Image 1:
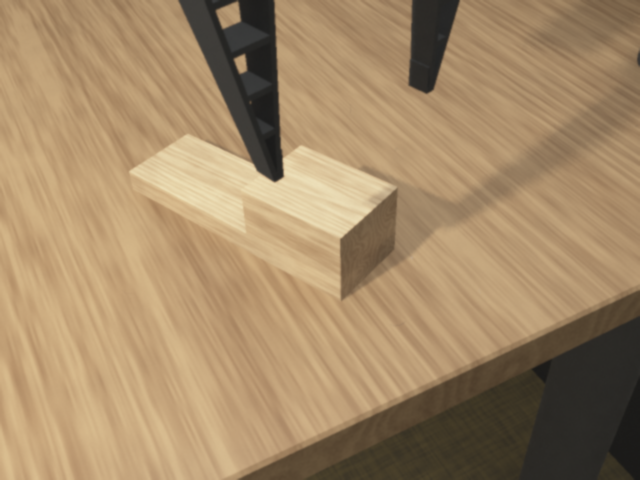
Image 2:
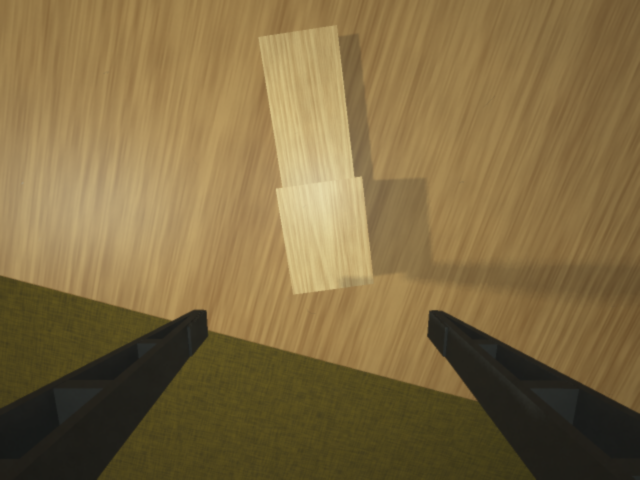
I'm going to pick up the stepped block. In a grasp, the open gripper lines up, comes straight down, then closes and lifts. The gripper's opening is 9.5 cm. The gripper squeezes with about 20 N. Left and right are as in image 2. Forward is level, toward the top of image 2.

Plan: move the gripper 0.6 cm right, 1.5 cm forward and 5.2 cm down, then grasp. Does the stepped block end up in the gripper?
No.

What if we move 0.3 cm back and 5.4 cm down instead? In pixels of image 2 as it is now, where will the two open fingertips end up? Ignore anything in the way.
(243, 287) and (392, 287)

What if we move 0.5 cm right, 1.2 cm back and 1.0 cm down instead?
(228, 337) and (427, 337)

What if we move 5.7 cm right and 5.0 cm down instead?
(333, 284) and (485, 285)

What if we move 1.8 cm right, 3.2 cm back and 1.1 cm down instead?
(258, 372) and (450, 372)

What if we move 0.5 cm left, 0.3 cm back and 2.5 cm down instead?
(217, 306) and (397, 306)

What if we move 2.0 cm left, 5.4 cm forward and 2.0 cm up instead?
(105, 195) and (401, 196)

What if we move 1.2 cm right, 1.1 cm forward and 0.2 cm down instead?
(235, 295) and (455, 296)

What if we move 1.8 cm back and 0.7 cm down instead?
(216, 351) and (419, 351)
